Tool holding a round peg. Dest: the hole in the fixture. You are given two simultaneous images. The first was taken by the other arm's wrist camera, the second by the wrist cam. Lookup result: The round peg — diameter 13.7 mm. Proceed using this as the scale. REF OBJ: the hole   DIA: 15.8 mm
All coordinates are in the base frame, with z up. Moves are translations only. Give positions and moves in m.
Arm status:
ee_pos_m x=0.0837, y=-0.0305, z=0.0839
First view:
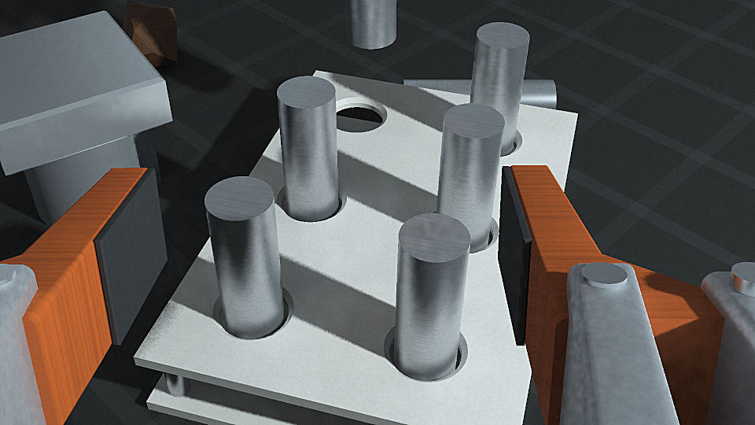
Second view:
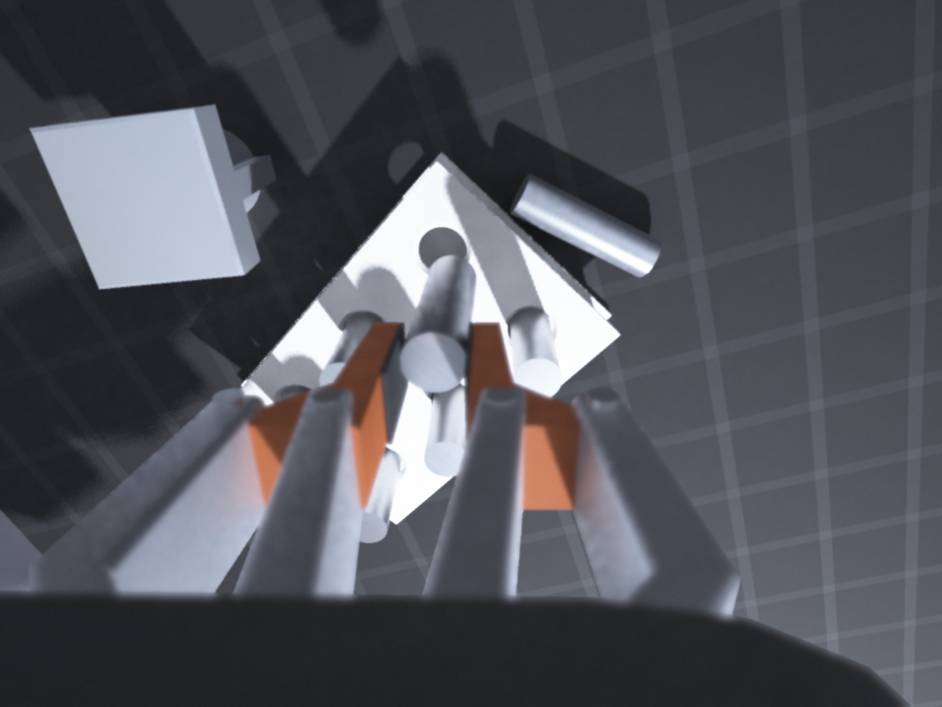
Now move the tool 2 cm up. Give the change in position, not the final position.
x=0.0000, y=0.0000, z=0.0200
